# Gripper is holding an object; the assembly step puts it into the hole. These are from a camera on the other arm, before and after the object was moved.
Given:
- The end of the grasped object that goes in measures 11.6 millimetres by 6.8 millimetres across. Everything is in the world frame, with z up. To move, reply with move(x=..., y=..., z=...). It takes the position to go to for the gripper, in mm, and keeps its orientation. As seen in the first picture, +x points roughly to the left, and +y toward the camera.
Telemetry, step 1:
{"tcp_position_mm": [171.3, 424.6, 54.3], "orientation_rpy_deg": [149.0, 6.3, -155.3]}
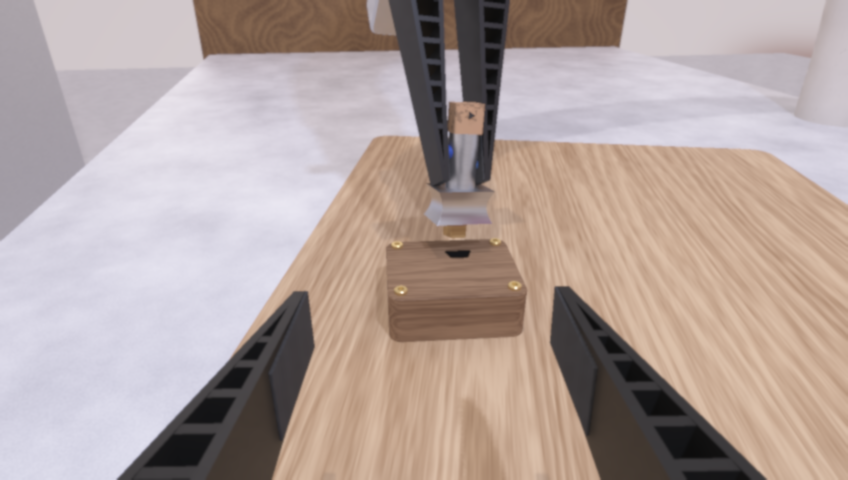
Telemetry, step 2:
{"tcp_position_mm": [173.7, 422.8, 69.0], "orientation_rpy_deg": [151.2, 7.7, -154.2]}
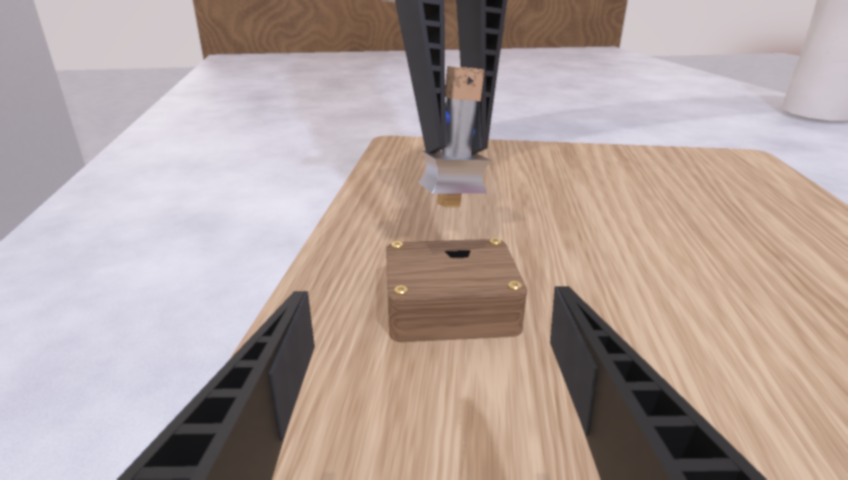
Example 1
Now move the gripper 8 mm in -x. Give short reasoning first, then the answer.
Now at [173.7, 422.8, 69.0]
Move by [-8.0, 0.0, 0.0]
x: 173.7 - 8.0 = 165.7
y: 422.8 + 0.0 = 422.8
z: 69.0 + 0.0 = 69.0
So: move(x=165.7, y=422.8, z=69.0)
